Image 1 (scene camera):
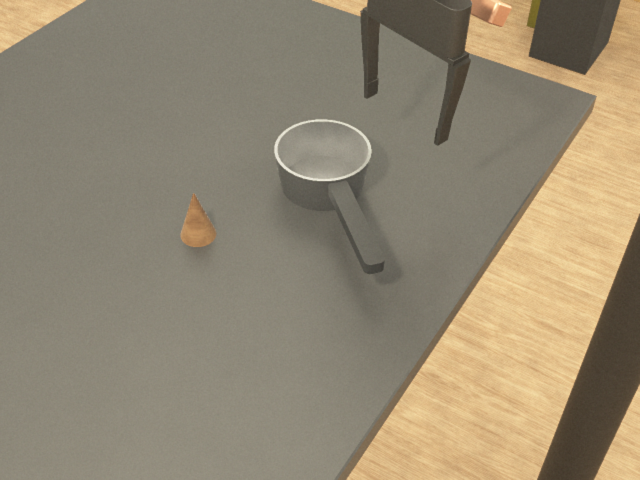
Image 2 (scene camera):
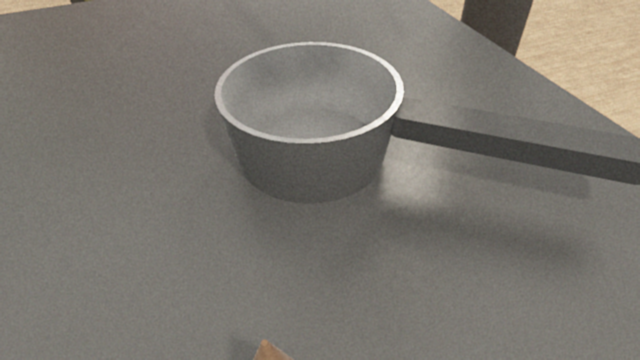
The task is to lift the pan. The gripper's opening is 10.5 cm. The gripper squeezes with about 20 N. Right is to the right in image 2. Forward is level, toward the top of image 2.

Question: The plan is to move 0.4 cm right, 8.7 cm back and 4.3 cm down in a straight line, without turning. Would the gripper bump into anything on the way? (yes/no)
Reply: no
